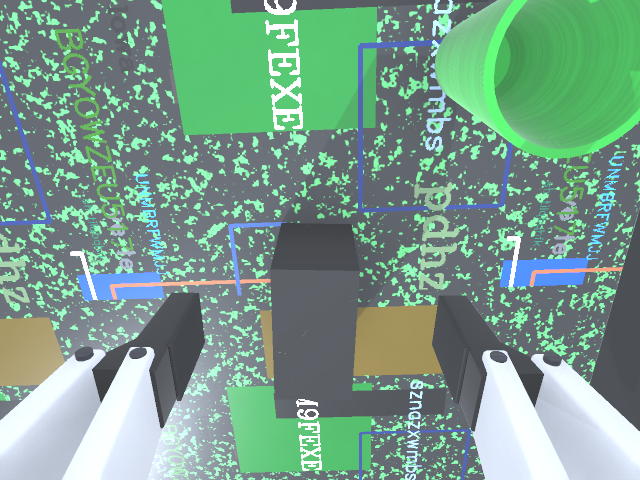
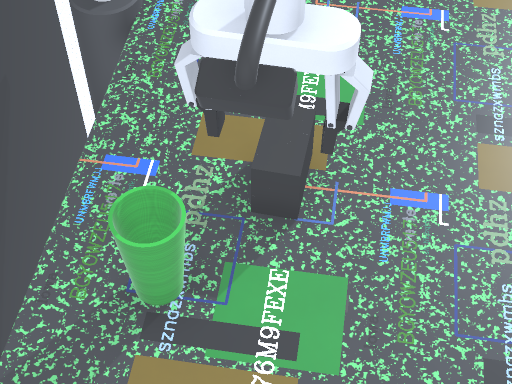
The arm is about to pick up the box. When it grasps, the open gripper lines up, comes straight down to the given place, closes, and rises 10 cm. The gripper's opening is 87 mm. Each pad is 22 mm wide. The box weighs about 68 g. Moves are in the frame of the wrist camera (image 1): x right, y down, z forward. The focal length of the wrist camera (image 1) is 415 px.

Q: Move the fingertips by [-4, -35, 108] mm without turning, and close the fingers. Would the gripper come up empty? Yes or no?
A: No

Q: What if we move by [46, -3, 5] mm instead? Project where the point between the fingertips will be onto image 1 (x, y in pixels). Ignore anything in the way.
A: [437, 310]

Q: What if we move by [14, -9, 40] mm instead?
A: [348, 284]
